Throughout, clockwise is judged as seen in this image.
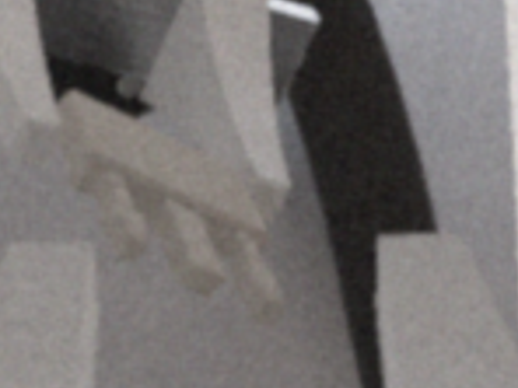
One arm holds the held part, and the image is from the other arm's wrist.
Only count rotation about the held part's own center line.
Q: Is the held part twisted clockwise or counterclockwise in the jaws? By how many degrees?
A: 11 degrees clockwise
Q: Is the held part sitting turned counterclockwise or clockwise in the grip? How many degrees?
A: 11 degrees clockwise
